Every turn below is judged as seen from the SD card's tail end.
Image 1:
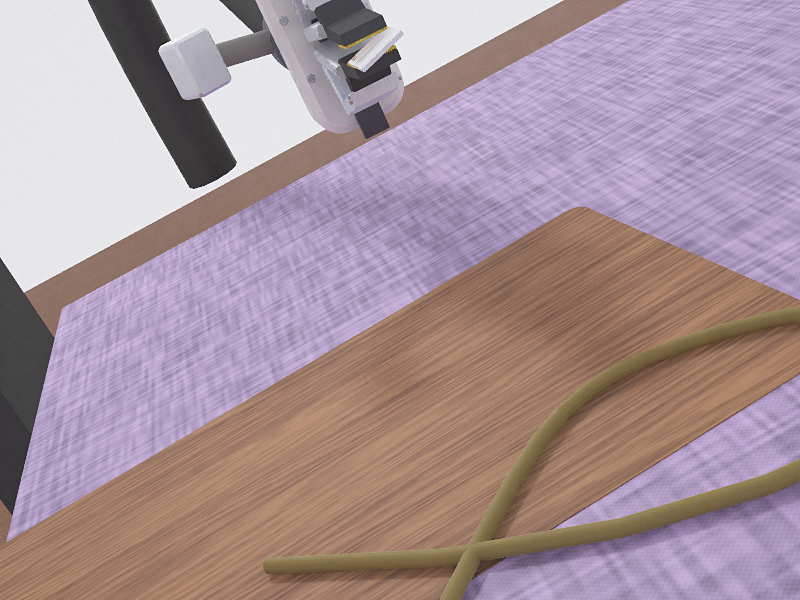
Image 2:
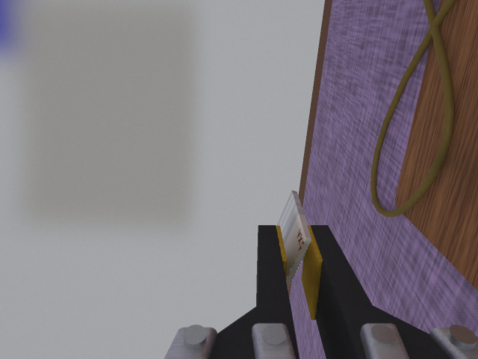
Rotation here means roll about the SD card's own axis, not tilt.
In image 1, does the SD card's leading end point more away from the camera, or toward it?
toward
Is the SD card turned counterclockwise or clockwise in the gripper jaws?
clockwise
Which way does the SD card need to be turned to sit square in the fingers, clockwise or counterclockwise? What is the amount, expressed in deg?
18.0° counterclockwise
